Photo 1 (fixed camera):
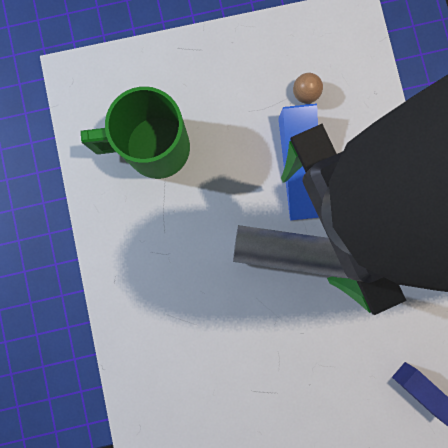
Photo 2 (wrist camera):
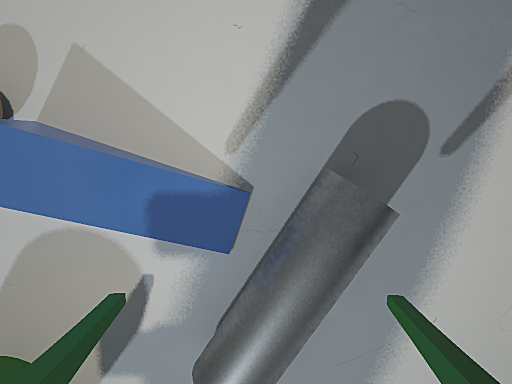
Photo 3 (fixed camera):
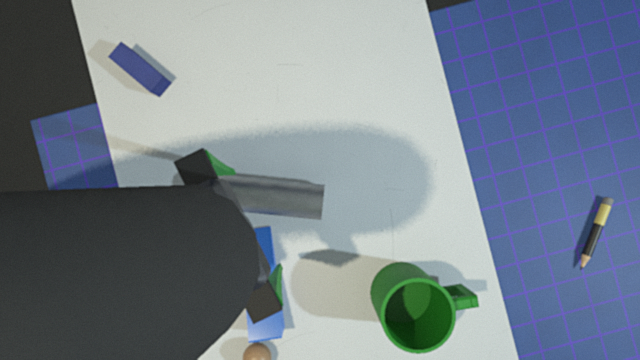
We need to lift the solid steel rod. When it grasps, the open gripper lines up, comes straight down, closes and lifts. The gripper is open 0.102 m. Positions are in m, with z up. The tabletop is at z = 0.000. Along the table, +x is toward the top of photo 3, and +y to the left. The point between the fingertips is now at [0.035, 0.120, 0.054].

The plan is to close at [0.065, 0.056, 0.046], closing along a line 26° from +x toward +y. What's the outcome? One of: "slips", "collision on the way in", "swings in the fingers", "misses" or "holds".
misses
